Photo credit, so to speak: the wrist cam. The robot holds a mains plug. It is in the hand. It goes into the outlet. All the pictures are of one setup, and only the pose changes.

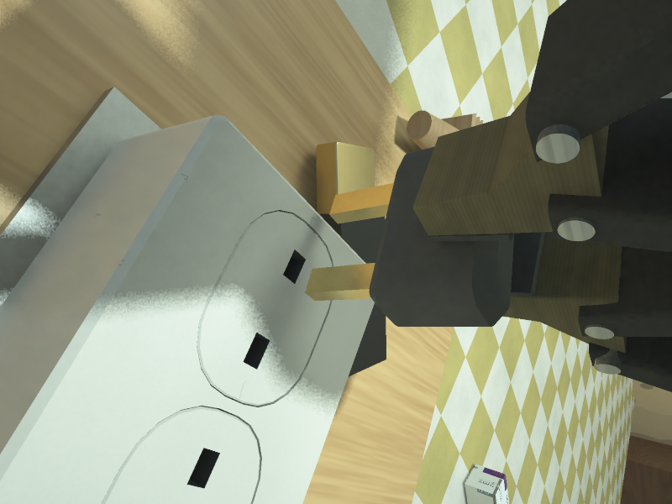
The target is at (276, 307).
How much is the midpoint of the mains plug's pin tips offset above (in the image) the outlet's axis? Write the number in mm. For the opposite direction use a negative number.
15.8

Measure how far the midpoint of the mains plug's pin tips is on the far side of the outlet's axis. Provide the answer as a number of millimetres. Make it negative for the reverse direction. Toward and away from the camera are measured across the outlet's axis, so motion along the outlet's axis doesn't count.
8.2

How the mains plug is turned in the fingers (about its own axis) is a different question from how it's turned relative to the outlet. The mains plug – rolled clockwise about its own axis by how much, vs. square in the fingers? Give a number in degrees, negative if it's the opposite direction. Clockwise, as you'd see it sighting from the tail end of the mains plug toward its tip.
-4

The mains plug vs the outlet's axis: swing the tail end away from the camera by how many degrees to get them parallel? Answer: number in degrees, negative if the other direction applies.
-4
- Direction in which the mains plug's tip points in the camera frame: [-0.82, 0.10, 0.57]
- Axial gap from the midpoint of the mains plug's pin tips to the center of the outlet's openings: 5.7 mm

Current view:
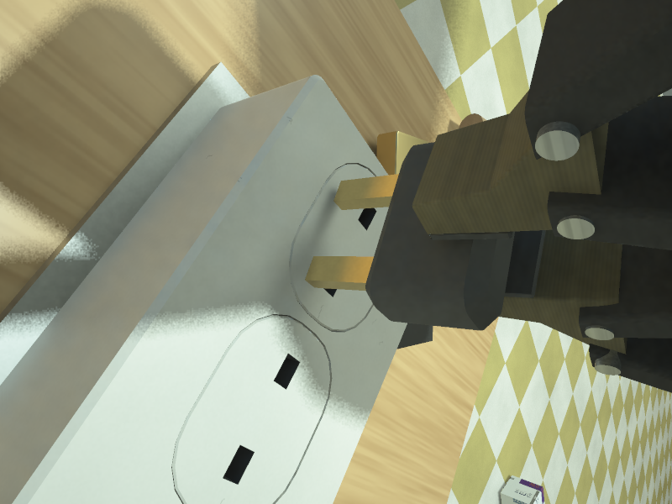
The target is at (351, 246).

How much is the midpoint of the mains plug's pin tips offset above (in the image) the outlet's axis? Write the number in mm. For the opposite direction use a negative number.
3.7

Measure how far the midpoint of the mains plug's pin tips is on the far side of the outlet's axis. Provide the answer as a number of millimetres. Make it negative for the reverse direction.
-11.9

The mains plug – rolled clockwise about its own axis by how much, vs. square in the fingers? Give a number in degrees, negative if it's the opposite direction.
-7

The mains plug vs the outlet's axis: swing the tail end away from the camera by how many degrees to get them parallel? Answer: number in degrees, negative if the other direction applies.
-7
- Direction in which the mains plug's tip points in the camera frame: [-0.80, 0.00, 0.60]
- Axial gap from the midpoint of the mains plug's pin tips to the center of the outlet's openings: 2.4 mm

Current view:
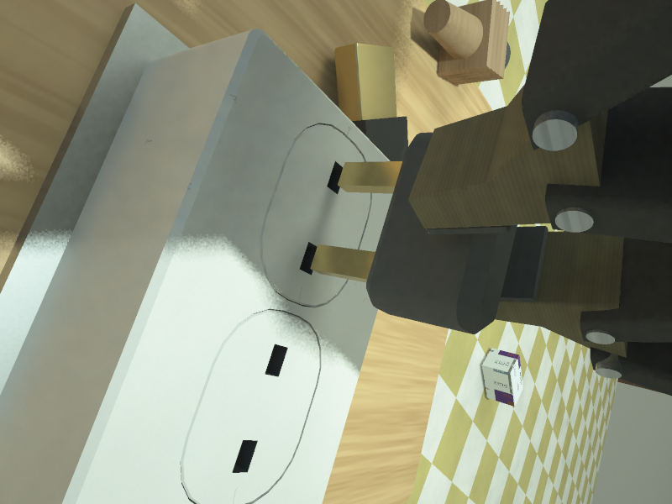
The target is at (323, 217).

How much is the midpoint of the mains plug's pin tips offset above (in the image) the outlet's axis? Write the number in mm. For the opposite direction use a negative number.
0.2

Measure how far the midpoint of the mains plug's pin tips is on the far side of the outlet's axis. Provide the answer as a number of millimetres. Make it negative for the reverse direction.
0.1

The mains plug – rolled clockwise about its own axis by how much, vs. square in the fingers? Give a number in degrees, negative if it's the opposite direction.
-17

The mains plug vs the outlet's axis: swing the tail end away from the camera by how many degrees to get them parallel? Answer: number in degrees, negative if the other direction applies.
0
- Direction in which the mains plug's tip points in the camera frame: [-0.77, -0.11, 0.63]
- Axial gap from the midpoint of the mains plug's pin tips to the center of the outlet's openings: 2.4 mm

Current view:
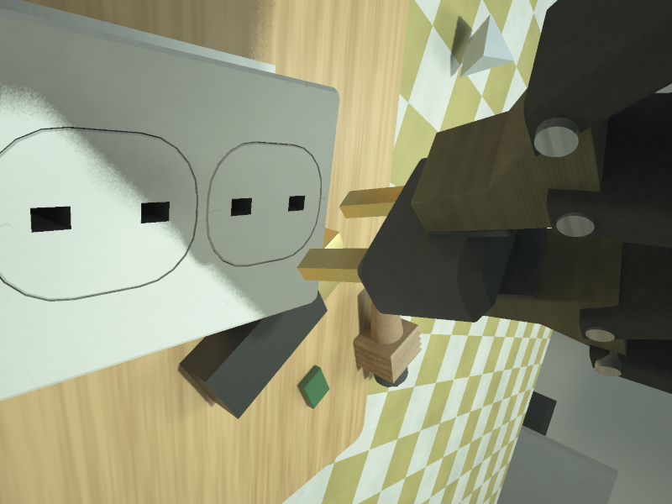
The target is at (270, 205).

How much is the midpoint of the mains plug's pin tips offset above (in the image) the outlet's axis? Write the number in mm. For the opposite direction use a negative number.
-2.9

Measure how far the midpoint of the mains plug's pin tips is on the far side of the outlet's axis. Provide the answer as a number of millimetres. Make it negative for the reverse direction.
-7.5

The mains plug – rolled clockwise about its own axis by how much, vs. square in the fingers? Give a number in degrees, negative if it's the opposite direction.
10
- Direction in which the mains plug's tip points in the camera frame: [-0.80, 0.00, 0.60]
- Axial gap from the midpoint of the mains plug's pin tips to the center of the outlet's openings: 29.1 mm

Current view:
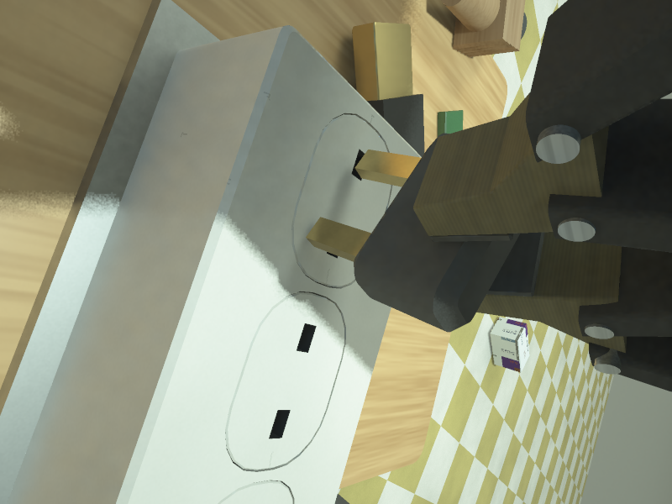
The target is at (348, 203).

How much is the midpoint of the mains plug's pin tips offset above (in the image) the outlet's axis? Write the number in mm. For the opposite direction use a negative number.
1.6

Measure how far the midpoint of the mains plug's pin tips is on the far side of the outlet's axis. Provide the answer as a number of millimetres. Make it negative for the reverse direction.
-6.4

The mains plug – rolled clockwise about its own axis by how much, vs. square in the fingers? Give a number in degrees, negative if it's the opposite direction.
-3

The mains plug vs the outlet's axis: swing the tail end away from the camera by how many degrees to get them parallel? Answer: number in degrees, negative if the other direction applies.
4
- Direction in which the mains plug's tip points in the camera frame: [-0.70, -0.27, 0.66]
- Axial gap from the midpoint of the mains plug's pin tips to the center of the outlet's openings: 2.3 mm

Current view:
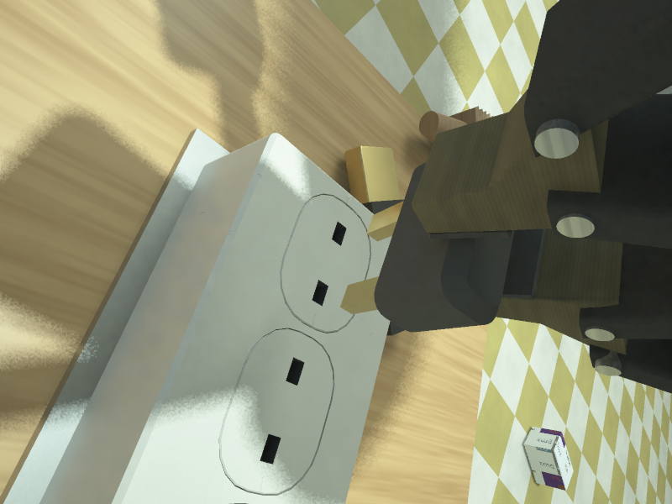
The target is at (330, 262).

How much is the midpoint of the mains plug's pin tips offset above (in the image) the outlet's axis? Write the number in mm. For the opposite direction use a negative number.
-1.1

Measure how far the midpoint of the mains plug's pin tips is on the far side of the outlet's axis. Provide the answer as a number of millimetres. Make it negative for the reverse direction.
-14.9

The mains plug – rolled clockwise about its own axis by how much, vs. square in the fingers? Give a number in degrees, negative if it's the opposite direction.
-4

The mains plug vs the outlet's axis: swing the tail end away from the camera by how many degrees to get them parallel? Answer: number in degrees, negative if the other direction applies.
11
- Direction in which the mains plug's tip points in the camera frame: [-0.54, 0.22, 0.82]
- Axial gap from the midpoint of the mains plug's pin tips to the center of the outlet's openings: 27.3 mm

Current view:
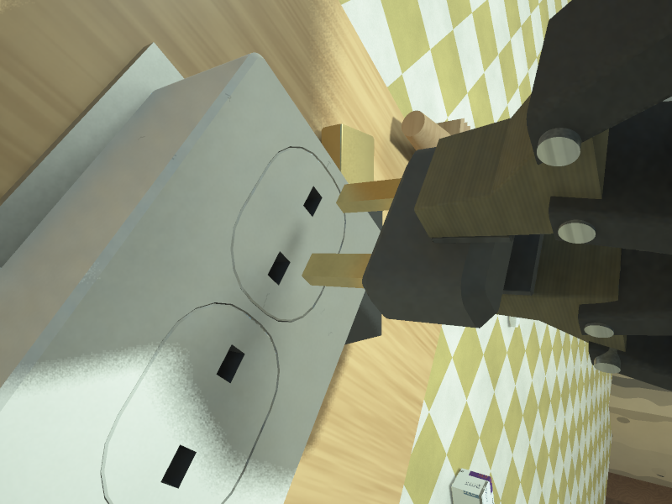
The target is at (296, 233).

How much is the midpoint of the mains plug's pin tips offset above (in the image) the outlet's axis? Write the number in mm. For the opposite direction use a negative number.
0.0

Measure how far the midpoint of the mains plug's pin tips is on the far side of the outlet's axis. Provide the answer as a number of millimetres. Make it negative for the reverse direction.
0.0

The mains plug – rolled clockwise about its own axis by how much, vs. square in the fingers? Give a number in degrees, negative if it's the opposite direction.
0

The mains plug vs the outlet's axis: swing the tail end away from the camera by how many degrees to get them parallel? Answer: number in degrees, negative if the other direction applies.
0
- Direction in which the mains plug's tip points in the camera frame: [-0.80, 0.00, 0.60]
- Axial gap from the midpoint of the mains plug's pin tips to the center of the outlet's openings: 9.8 mm

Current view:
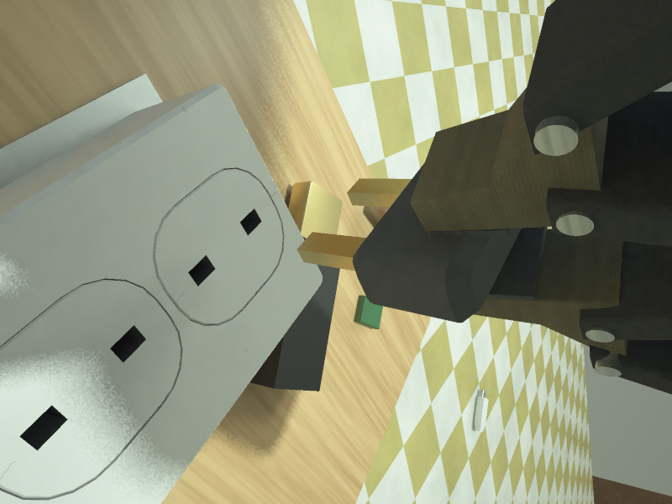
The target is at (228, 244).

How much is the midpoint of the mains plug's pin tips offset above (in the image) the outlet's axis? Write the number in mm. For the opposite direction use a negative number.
6.1

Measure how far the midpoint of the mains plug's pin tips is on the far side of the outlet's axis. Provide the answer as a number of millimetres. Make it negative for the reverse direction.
6.9

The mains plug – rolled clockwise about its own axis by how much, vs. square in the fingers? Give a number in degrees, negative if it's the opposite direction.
12

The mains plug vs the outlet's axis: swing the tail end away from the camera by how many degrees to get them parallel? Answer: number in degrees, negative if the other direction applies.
3
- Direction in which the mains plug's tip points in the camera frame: [-0.77, -0.11, 0.63]
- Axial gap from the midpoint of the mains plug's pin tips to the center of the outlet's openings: 31.3 mm
